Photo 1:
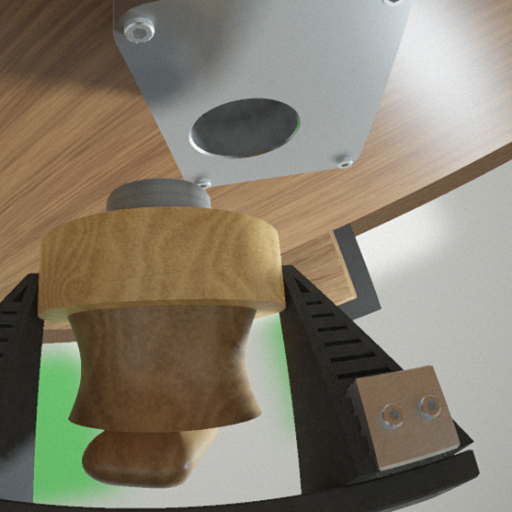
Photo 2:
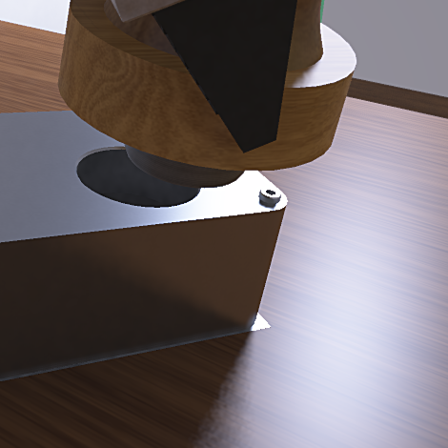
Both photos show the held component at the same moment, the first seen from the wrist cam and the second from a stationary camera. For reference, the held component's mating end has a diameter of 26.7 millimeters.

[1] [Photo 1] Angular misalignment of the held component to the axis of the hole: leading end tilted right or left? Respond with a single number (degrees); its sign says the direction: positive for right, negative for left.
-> 2
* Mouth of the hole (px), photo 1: (245, 131)
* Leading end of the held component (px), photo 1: (158, 199)
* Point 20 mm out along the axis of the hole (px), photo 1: (257, 198)
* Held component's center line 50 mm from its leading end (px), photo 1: (164, 401)
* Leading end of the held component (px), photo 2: (184, 157)
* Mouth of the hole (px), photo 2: (138, 175)
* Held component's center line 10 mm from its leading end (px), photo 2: (194, 116)
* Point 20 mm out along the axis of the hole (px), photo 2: (152, 100)
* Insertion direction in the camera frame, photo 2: [-0.19, 0.90, 0.39]
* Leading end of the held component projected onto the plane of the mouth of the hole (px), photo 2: (169, 229)
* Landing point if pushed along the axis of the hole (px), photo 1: (153, 139)

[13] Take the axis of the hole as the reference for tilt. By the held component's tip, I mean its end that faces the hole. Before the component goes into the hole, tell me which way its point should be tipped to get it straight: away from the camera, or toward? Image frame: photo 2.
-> Toward

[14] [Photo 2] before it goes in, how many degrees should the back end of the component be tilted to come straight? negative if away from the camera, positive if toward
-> -2°
